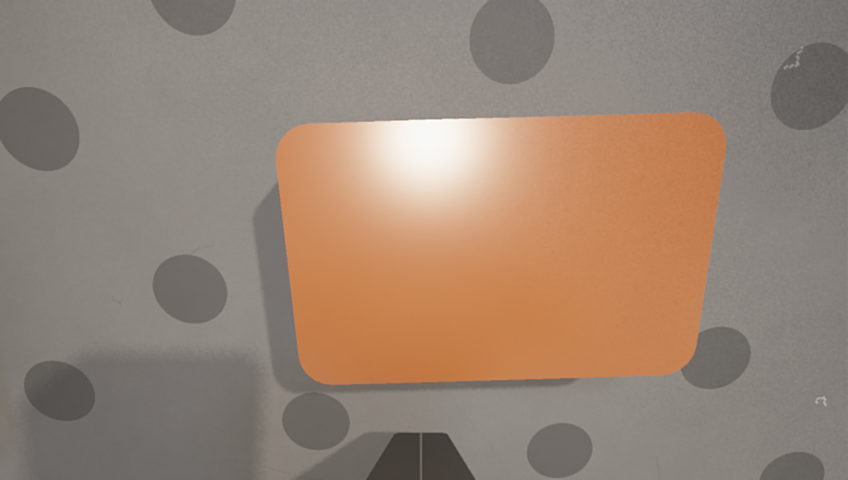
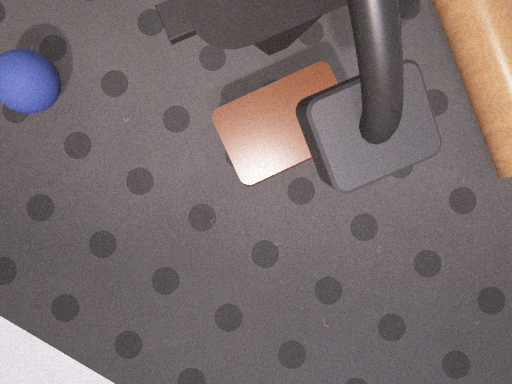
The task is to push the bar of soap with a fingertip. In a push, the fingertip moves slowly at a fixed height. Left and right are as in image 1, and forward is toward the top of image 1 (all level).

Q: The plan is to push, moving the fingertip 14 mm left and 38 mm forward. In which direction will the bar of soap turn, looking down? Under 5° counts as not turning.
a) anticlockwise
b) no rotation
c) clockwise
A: c
